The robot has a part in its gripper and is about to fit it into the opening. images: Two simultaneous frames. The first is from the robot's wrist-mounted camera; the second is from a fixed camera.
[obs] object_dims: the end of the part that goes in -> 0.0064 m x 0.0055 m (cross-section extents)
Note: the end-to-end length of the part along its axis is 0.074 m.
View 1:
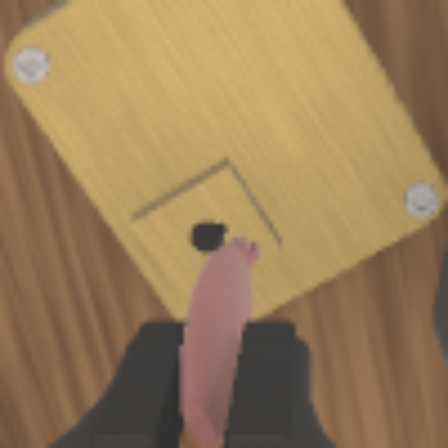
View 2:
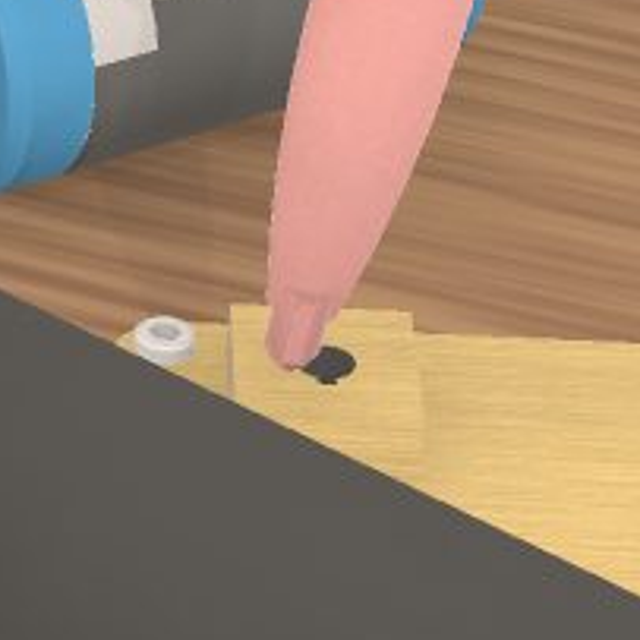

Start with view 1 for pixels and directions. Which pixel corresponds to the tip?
(240, 251)
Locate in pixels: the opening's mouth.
(207, 237)
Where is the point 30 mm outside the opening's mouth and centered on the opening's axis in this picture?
(204, 312)
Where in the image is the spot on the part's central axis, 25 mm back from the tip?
(229, 294)
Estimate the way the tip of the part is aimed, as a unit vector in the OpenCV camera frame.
[0.00, -0.35, 0.94]
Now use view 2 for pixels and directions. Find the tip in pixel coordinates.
(287, 356)
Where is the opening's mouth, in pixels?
(325, 362)
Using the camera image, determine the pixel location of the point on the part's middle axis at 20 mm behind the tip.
(339, 180)
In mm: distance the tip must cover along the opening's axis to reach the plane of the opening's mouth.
3.2 mm
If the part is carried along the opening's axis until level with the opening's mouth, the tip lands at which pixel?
(285, 383)
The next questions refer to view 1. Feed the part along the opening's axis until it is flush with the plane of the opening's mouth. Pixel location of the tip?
(239, 244)
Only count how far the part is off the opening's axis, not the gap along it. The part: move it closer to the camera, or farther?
Closer
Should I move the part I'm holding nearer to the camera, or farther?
I should move it nearer.
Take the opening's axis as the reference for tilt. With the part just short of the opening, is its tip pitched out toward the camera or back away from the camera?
Back away from the camera
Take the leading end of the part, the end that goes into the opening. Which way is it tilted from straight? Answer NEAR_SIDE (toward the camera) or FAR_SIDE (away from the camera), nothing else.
FAR_SIDE
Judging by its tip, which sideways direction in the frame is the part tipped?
Right
